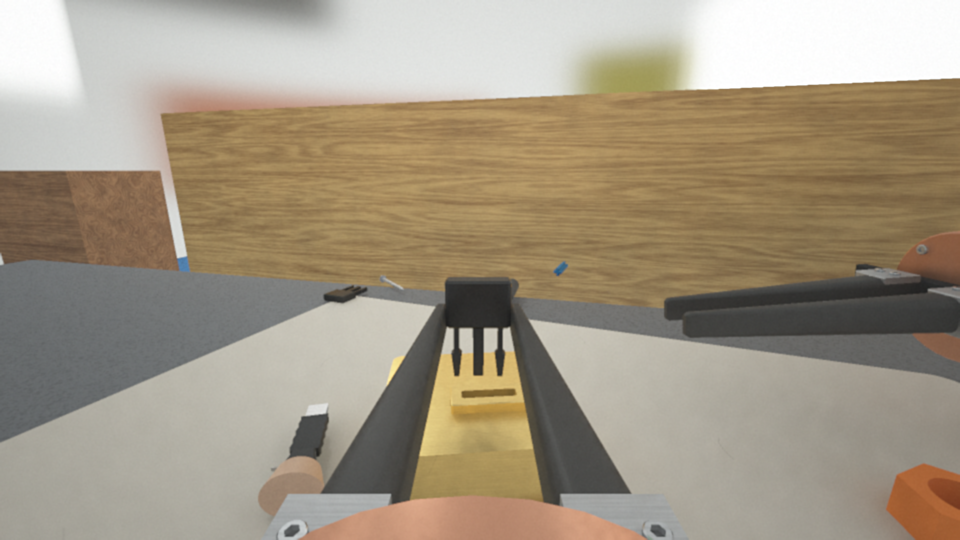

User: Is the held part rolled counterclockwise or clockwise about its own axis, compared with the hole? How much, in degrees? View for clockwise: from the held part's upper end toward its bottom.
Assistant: 5° clockwise
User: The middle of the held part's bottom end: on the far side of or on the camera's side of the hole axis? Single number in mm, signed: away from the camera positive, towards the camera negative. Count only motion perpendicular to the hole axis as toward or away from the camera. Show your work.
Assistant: Bottom at [478, 373], hole at [488, 393]
Gap along the axis ≈ 9.5 mm
Pushed straight in, it lands at [478, 393]
Its miss has a component of 0.2 px towards the camera
Scale that way ≈ 1.26 px/mm
Offset = 0.2 / 1.26 = 0.2 mm
Answer: -0.2
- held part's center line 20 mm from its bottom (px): [478, 330]
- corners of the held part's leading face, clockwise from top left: [454, 370], [501, 370], [502, 376], [454, 376]
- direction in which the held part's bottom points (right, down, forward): [0.00, 0.97, 0.24]
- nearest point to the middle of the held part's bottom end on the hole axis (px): [489, 373]
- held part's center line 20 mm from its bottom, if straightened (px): [478, 330]
